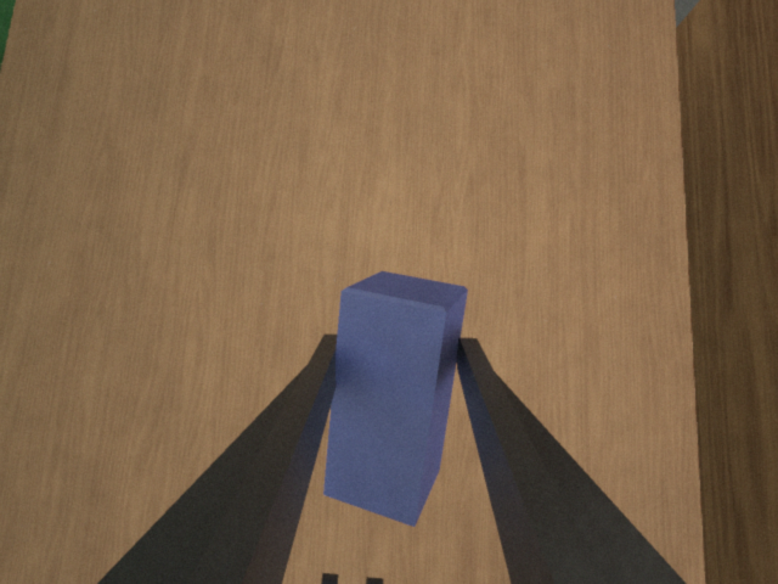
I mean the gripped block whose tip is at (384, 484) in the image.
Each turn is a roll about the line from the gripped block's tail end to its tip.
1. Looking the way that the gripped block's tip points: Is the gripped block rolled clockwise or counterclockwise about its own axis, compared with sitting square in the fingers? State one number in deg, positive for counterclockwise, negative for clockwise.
-18
